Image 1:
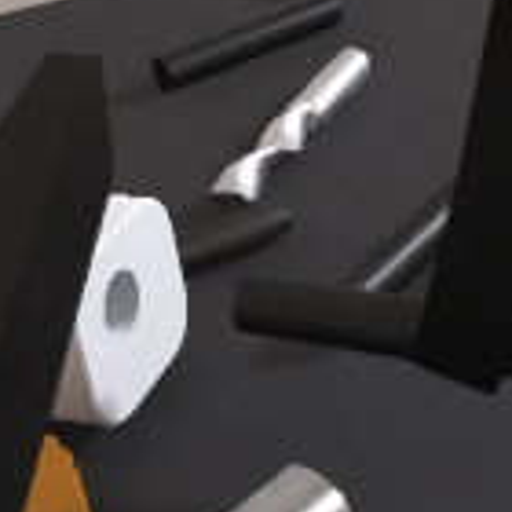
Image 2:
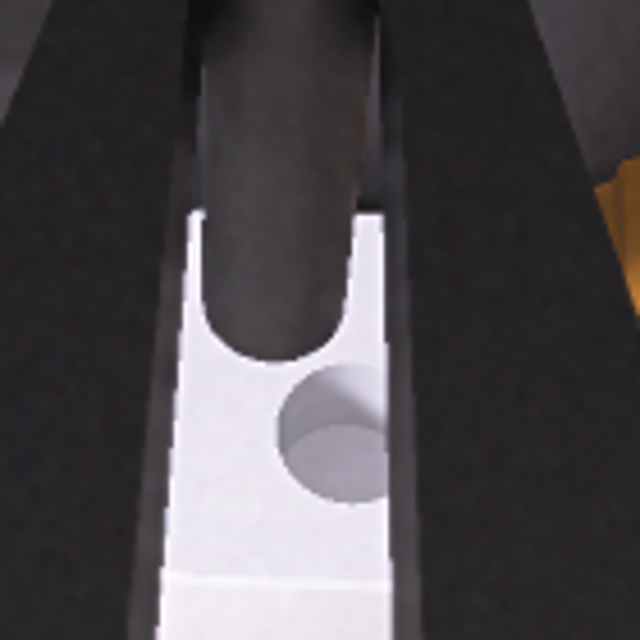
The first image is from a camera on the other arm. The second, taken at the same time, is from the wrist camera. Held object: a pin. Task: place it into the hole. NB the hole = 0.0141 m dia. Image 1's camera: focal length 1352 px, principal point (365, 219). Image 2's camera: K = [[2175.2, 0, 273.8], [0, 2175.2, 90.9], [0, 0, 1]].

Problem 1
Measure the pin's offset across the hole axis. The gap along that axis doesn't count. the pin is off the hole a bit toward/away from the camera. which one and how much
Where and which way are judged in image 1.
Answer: away, 7.1 mm
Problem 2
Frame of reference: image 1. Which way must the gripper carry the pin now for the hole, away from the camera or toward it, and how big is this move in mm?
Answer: Toward the camera, 7.1 mm.
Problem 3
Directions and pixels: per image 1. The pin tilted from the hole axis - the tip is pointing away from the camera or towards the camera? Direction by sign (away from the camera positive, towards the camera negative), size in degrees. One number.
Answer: -1
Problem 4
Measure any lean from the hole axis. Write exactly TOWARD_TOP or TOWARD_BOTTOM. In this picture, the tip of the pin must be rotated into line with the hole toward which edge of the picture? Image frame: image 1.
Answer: TOWARD_BOTTOM
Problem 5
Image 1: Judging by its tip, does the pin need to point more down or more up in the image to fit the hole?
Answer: down
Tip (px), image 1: (245, 301)
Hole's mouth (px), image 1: (121, 304)
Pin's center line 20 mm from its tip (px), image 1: (339, 317)
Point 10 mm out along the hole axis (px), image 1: (166, 308)
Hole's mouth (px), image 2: (351, 432)
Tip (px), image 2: (273, 299)
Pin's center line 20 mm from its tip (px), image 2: (281, 169)
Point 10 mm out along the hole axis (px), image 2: (355, 388)
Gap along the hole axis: 23.7 mm
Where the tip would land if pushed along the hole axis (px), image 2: (271, 411)
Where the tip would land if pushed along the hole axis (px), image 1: (140, 291)
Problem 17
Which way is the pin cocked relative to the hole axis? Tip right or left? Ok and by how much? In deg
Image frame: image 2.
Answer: 1 degree left
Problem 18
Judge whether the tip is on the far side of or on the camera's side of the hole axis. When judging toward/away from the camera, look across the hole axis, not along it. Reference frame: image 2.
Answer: Far side
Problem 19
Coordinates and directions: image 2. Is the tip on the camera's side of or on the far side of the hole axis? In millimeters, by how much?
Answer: 1.6 mm to the far side
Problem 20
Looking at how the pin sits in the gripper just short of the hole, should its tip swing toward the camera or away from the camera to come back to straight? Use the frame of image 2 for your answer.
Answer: Its tip should swing 3° away from the camera.
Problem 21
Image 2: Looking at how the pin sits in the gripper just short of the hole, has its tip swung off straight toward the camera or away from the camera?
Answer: Its tip has swung 3° toward the camera.
